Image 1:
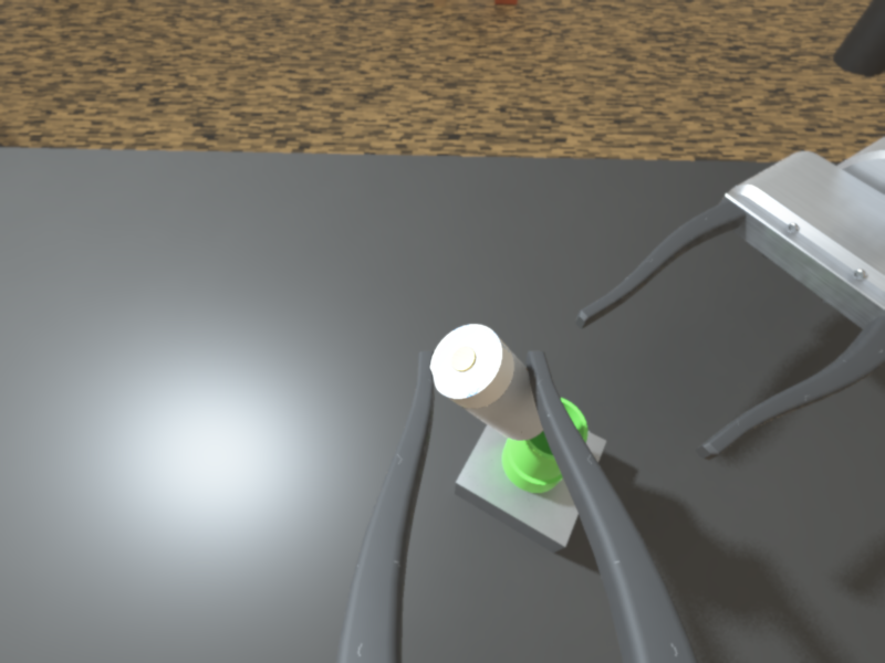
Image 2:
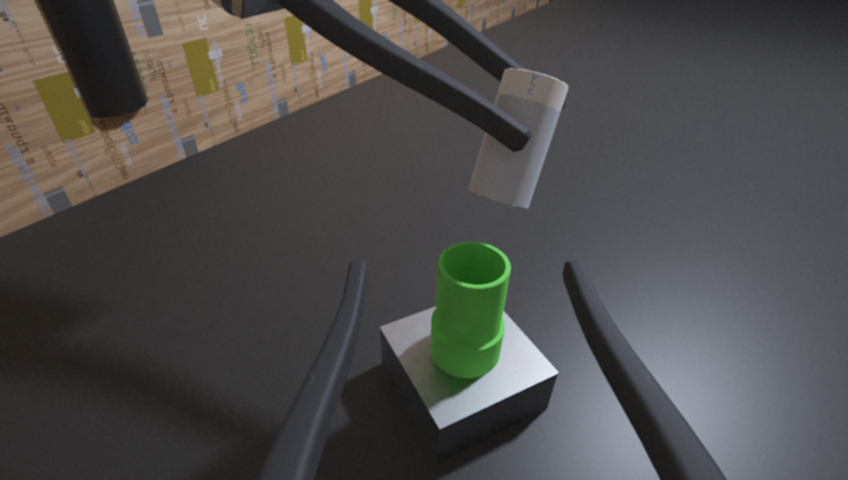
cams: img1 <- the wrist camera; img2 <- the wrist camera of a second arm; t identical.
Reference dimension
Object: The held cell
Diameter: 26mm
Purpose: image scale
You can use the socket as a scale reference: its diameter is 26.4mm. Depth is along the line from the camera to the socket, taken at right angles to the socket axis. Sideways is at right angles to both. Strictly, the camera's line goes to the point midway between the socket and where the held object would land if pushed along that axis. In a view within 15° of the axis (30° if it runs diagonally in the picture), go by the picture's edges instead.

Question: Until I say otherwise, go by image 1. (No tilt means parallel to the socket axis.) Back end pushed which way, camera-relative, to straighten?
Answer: Away from the camera.
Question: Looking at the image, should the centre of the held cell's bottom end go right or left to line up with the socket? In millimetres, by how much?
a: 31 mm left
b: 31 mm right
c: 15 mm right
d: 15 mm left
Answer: c
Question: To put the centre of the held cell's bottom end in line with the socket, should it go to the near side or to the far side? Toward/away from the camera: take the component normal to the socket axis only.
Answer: Far side
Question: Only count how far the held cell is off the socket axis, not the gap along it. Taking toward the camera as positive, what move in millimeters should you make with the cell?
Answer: -10 mm
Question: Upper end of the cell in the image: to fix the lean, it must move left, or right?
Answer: right
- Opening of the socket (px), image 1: [554, 426]
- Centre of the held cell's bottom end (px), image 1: [521, 409]
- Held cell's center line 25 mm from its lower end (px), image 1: [496, 387]
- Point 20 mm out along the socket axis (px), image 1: [564, 409]
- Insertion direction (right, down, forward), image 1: [0.00, 0.53, 0.85]
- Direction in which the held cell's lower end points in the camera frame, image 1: [0.50, 0.45, 0.74]
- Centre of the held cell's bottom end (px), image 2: [497, 199]
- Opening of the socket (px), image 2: [474, 263]
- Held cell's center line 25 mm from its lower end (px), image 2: [516, 140]
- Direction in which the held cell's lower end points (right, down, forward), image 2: [-0.28, 0.94, 0.18]
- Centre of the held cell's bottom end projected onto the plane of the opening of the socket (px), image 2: [492, 241]
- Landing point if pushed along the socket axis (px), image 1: [514, 427]
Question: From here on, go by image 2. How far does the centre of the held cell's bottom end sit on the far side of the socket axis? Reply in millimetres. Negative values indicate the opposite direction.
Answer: 17
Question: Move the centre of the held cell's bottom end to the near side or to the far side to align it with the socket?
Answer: Near side
